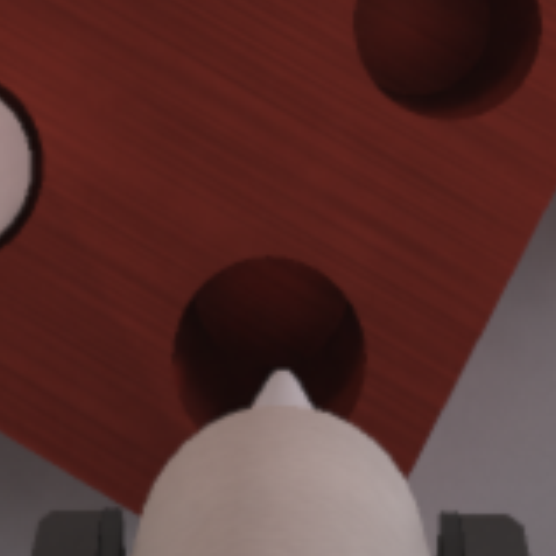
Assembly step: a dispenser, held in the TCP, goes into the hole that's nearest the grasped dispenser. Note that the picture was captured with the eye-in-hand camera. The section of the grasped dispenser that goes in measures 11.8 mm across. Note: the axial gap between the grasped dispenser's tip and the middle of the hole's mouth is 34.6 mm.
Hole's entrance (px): x=269, y=358
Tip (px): x=282, y=385
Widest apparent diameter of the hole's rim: 206 px
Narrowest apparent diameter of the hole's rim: 193 px
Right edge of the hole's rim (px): x=366, y=358
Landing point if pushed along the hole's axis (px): x=281, y=319
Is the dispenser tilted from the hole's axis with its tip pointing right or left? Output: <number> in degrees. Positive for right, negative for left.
0
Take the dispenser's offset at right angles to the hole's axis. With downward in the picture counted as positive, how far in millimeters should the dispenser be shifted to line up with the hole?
+4 mm
